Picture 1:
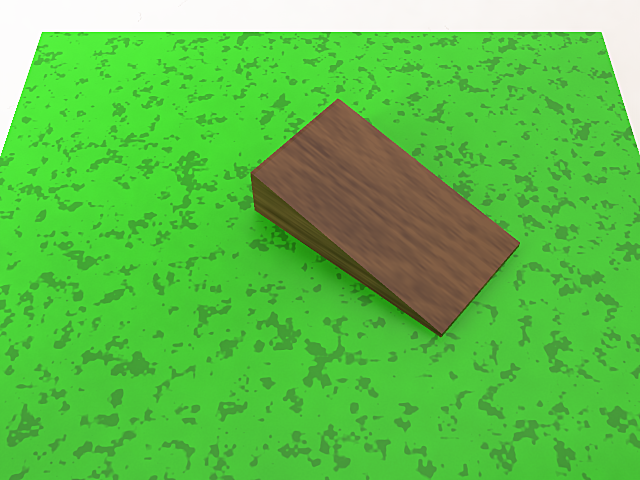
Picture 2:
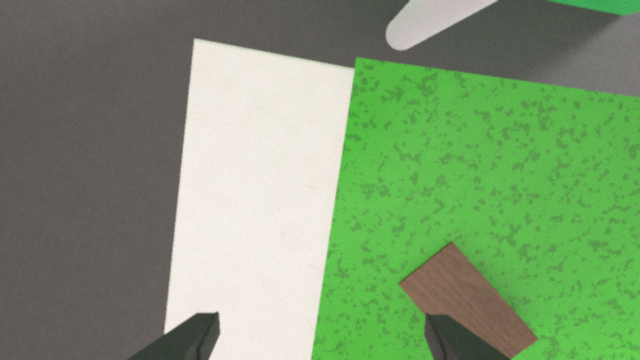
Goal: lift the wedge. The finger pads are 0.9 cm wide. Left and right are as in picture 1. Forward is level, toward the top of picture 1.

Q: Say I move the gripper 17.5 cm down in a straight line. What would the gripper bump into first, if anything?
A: Nothing
